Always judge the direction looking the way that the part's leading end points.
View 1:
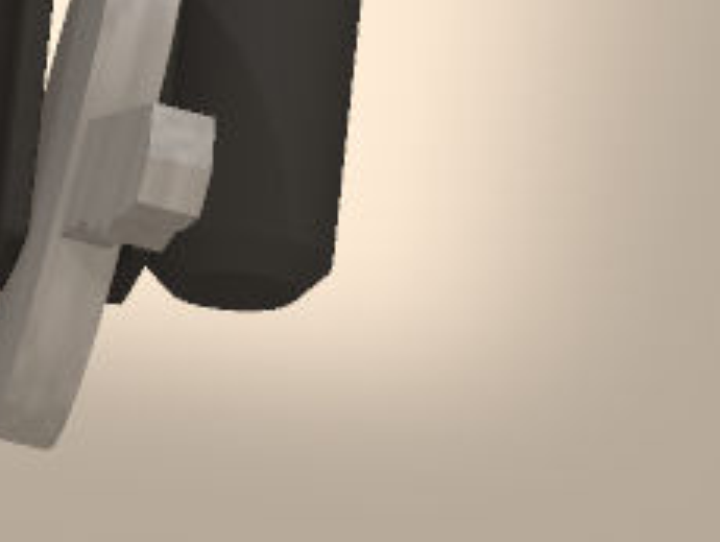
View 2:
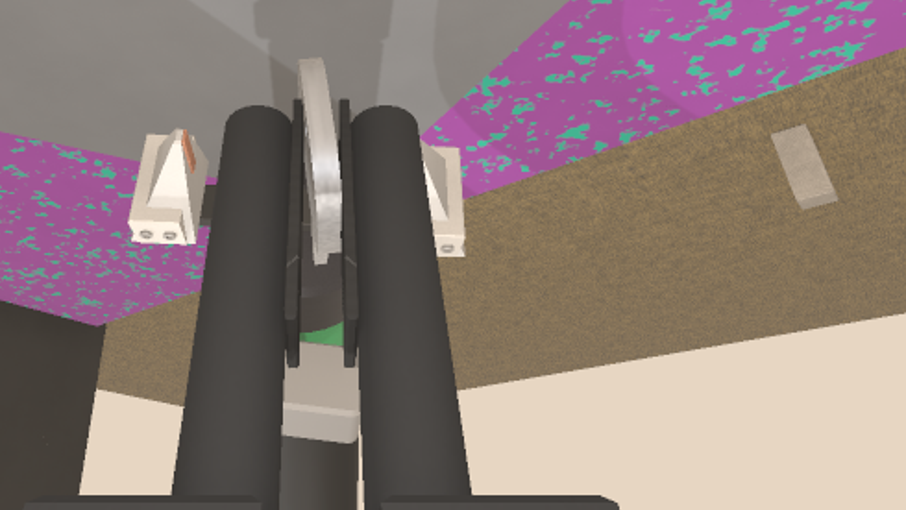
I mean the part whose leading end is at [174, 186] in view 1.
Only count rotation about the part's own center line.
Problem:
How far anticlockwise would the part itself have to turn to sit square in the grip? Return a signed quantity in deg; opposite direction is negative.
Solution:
-7
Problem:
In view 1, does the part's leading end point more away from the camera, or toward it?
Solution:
Toward
